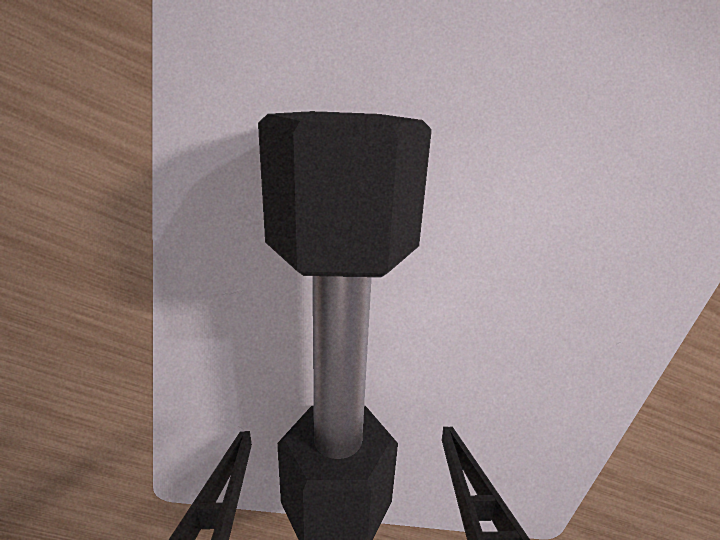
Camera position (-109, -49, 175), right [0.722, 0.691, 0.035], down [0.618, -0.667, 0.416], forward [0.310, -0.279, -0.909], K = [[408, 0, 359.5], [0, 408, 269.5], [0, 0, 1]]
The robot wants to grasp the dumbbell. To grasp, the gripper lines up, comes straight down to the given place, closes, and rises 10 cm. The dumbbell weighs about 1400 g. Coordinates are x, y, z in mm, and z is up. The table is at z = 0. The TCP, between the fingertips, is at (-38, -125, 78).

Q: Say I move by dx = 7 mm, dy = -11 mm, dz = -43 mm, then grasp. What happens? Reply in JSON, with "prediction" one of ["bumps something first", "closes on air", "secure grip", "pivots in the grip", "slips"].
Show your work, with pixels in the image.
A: Open fingertips: (268, 380) and (411, 377)
Their height above the table: 34 mm
Way in: clear.
The fingers overlap it by 4 mm from their tips.
They meet a corner or a slope.
That's too steep for friction to hold.
Answer: {"prediction": "slips"}
